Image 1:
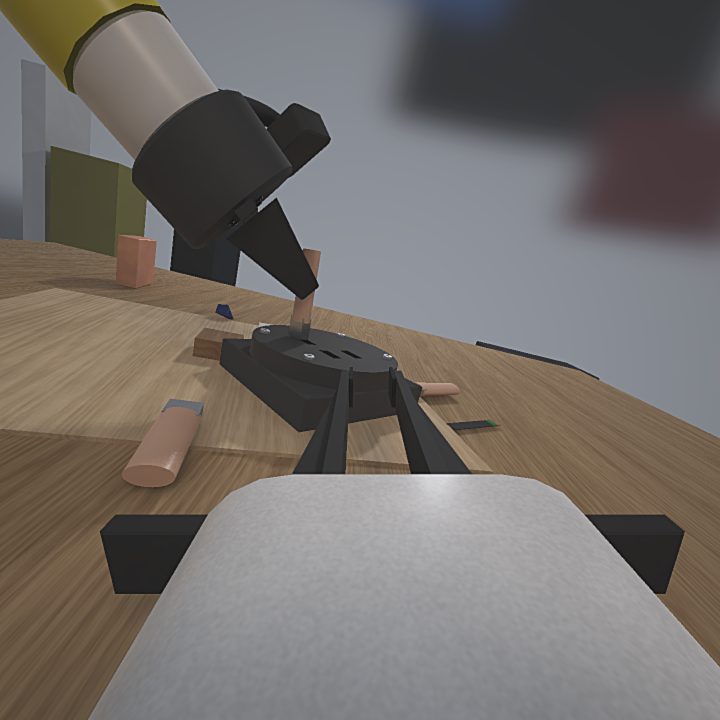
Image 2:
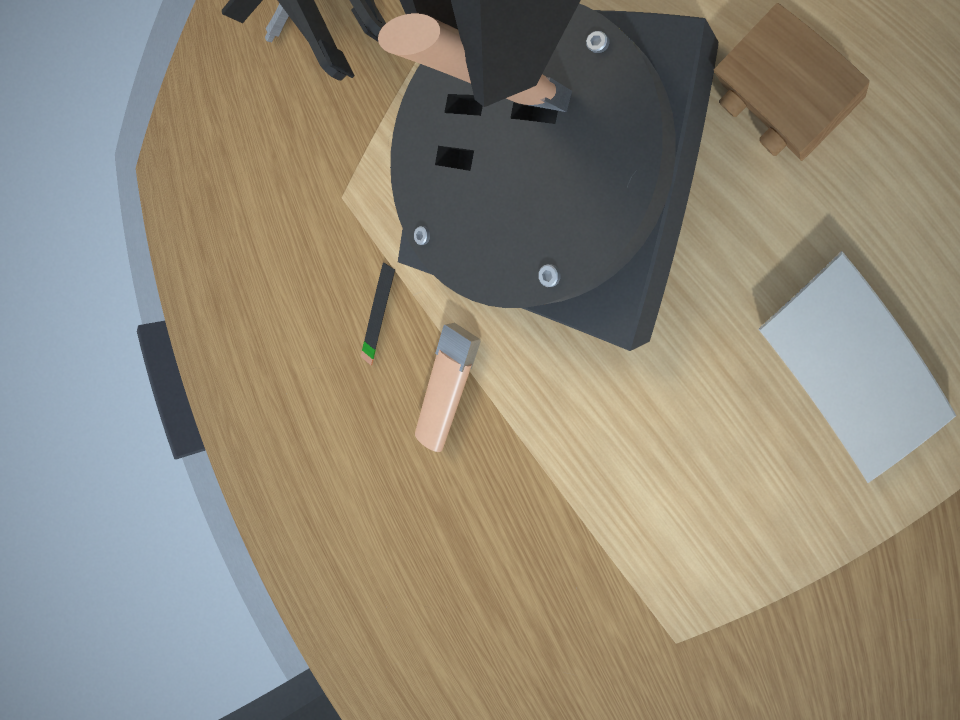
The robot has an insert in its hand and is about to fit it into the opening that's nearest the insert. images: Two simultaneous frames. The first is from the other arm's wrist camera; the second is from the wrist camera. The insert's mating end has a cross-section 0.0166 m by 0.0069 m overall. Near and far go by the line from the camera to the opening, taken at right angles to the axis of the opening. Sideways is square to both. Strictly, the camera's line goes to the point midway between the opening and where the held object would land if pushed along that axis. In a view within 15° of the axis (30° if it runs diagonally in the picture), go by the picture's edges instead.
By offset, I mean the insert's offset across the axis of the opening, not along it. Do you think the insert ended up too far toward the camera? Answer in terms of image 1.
No

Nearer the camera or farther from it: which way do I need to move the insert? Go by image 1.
Nearer the camera.

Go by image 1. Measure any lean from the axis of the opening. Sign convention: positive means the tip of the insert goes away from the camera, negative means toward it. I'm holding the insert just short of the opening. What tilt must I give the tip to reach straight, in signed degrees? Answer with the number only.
3

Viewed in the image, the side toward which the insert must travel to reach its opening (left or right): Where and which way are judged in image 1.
Right

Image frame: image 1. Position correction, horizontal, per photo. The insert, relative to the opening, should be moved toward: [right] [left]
Right

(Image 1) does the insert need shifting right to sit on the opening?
yes

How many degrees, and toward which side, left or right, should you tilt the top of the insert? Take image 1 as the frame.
2 degrees, right

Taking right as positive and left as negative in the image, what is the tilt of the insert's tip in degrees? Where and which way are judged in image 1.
2°
